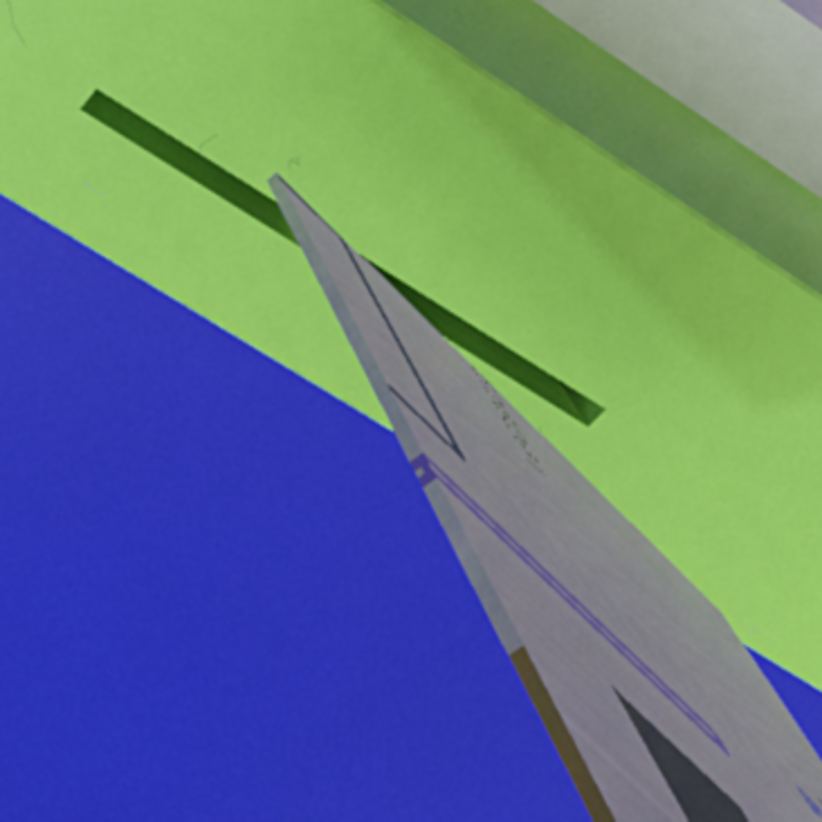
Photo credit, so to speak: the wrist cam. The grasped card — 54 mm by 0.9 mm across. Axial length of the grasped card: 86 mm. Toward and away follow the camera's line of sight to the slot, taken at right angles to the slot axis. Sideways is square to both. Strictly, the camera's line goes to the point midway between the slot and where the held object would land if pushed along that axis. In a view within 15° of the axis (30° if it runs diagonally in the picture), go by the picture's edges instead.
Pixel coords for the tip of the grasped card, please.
[504, 405]
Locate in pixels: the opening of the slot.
[352, 264]
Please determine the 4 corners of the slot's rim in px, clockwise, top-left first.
[97, 89], [605, 408], [586, 426], [80, 110]
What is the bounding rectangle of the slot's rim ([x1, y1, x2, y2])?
[80, 89, 605, 426]
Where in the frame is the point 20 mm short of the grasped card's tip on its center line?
[605, 571]
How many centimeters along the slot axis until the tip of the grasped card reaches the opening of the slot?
2.28 cm
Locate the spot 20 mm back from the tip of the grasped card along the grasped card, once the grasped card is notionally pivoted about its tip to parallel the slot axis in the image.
[602, 575]
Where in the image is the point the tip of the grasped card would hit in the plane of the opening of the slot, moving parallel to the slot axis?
[417, 254]
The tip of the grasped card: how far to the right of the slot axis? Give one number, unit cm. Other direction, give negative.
0.51
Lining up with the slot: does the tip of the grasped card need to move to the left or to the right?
Left
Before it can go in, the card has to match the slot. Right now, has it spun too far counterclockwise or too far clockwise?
clockwise
